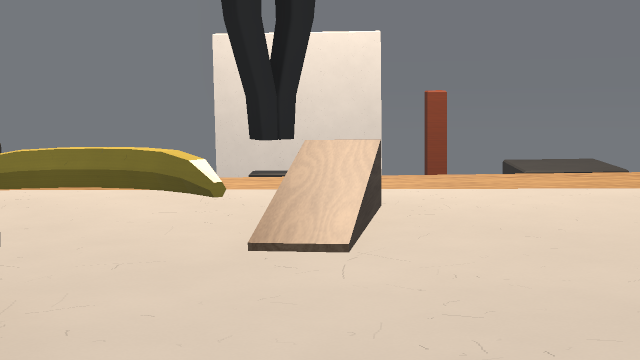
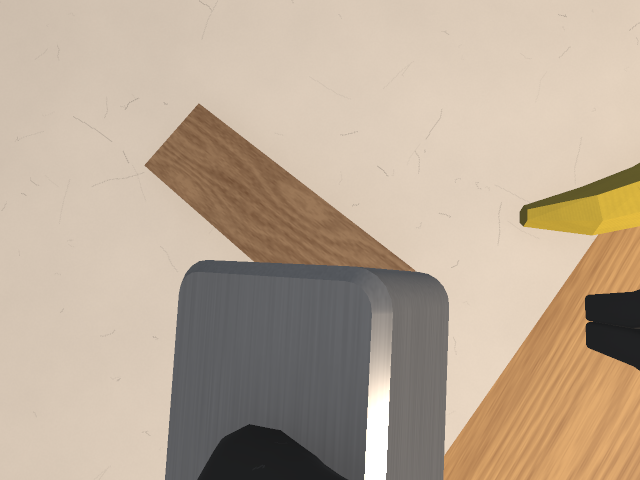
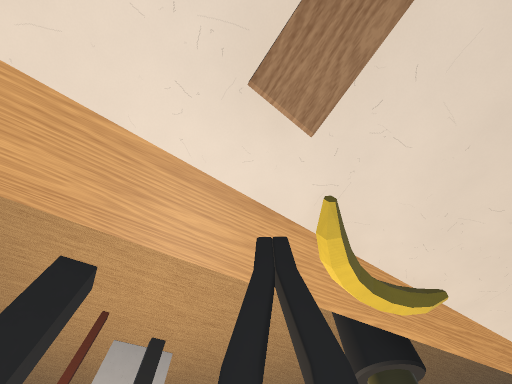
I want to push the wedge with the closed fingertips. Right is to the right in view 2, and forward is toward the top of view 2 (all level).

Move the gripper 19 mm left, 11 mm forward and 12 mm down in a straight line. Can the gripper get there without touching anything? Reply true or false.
true
